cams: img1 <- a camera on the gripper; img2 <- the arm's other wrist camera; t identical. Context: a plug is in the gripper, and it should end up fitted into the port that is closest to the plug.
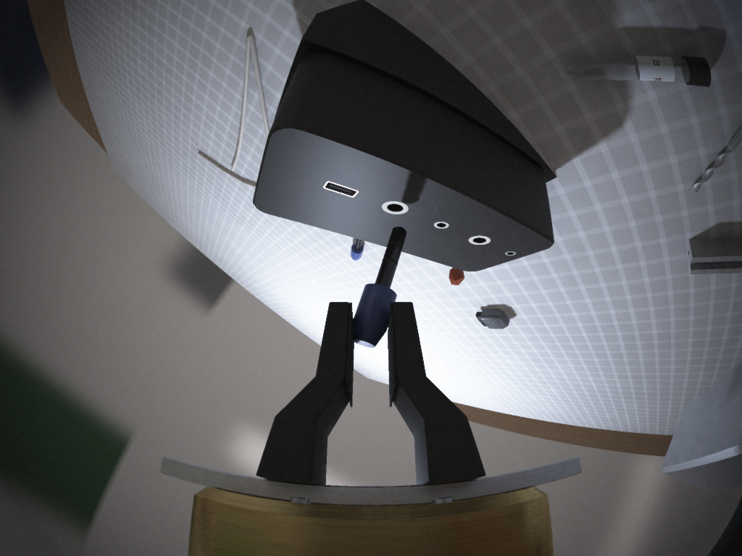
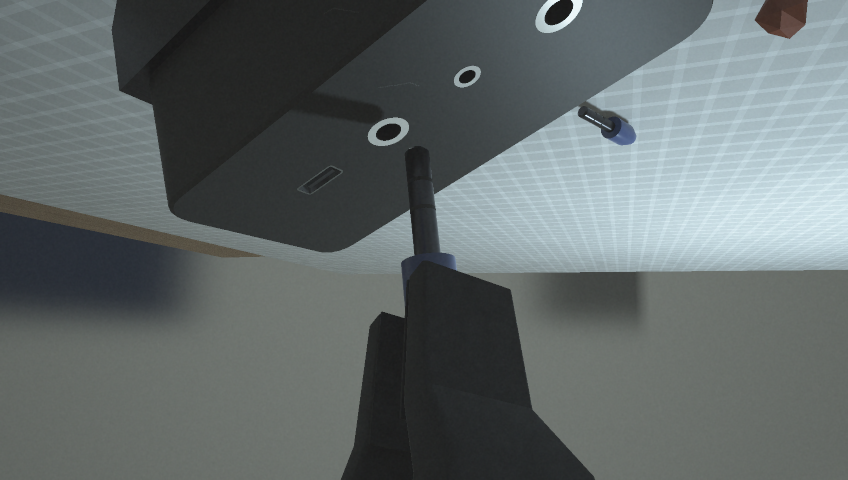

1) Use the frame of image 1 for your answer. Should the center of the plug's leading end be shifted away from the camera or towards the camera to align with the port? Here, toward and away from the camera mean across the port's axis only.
Towards

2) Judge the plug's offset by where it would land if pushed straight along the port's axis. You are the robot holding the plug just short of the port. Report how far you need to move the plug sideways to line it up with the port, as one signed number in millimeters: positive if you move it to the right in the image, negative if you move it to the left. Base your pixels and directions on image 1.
-3.0 mm

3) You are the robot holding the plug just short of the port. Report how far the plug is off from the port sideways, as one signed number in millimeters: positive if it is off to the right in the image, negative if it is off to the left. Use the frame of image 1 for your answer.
+3.0 mm

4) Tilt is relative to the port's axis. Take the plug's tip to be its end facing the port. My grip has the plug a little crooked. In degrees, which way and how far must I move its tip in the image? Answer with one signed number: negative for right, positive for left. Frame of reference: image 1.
10.2°

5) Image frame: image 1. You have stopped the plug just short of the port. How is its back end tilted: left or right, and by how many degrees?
Left, 10.2°

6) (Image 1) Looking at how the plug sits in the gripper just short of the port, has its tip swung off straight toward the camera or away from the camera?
Its tip has swung 9.5° away from the camera.
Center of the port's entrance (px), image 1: [395, 207]
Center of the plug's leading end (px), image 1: [400, 229]
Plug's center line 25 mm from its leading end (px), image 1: [384, 280]
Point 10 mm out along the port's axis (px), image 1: [393, 228]
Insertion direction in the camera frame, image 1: [0.11, -0.96, 0.27]
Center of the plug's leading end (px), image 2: [416, 150]
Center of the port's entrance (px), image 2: [388, 132]
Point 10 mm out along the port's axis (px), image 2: [400, 162]
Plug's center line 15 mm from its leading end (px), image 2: [422, 203]
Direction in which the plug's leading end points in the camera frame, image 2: [-0.11, -0.94, 0.33]
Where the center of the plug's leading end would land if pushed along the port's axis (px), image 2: [406, 125]
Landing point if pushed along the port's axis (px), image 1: [401, 213]

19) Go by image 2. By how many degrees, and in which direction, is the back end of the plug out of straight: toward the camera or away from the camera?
1.9°, away from the camera

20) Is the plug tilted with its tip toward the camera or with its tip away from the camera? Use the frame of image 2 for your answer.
It's tilted 1.9° with its tip toward the camera.

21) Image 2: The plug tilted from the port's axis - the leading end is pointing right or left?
Right
